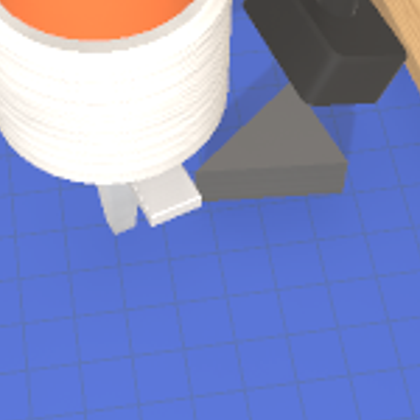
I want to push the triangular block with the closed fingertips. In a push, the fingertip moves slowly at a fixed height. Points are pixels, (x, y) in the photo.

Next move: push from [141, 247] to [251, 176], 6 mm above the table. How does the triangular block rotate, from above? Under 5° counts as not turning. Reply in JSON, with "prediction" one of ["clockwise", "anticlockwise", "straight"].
{"prediction": "clockwise"}
